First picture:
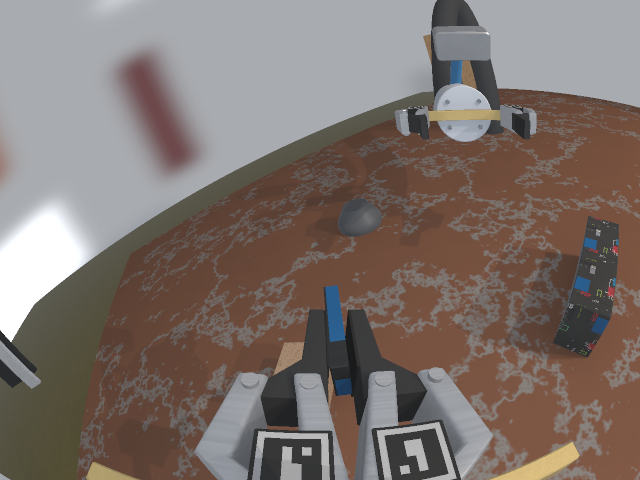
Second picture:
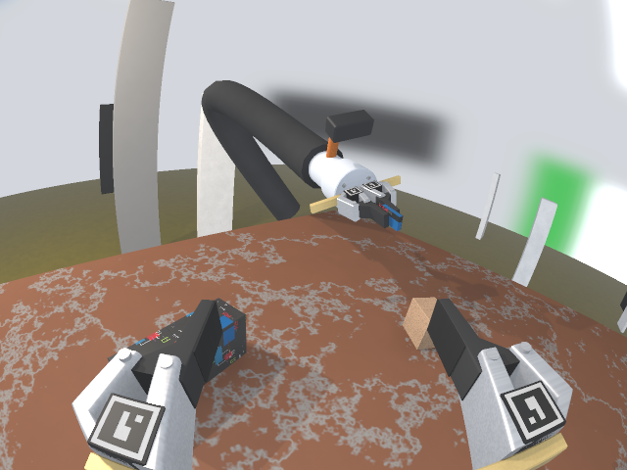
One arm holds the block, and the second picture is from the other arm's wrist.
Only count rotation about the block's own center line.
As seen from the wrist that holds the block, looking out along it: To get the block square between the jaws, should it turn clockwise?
yes
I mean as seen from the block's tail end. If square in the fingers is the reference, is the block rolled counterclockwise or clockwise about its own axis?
counterclockwise
